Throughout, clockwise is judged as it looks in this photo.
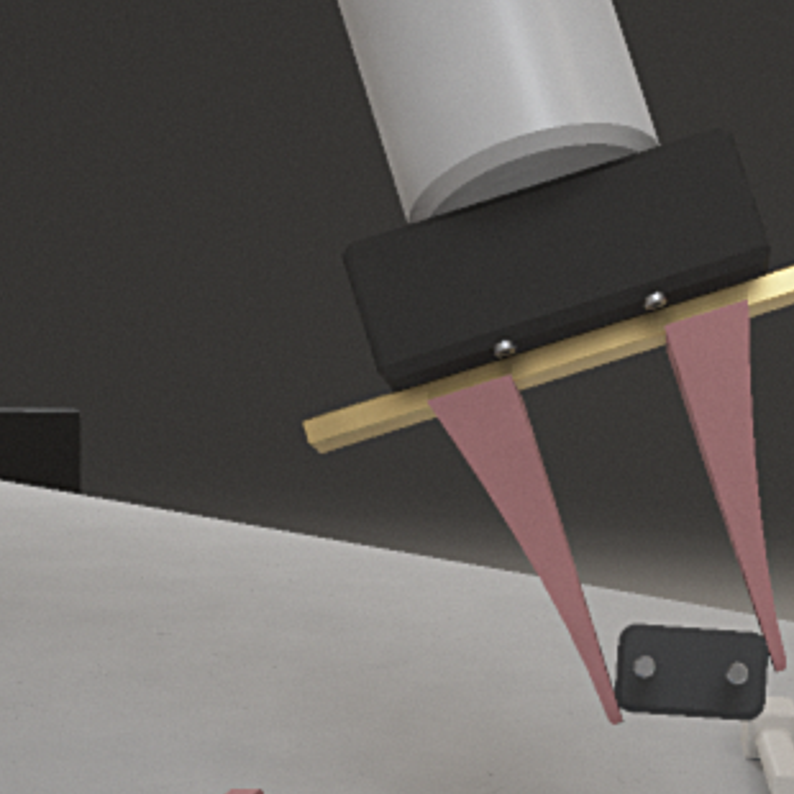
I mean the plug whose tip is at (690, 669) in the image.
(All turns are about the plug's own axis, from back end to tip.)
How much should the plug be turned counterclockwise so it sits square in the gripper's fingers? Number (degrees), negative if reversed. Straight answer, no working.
+22.0
